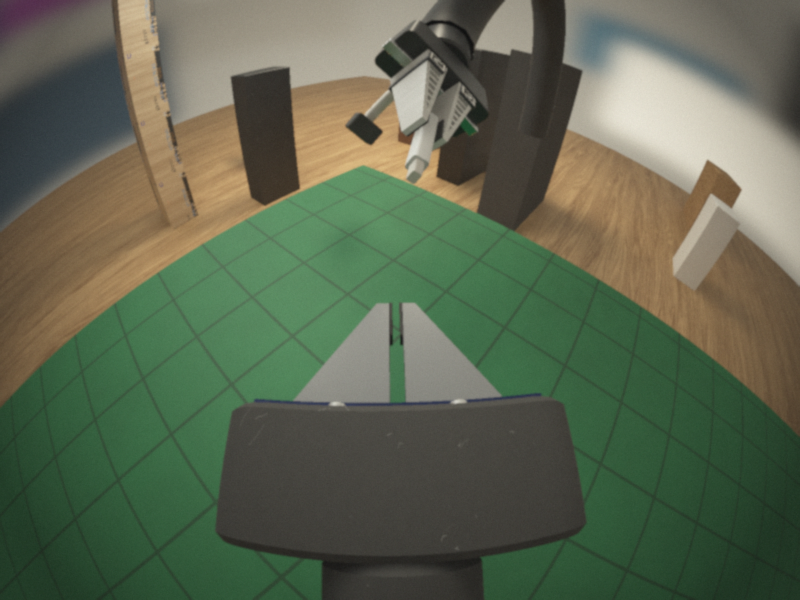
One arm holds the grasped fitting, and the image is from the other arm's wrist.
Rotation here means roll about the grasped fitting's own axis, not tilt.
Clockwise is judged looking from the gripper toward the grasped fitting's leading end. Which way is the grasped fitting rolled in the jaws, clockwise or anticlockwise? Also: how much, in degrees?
15° clockwise
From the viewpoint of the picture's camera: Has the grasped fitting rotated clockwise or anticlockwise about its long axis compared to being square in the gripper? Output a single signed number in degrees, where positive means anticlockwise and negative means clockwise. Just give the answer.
15
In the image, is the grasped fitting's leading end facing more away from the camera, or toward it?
toward
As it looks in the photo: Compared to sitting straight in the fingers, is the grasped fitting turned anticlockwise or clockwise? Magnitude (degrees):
15° anticlockwise
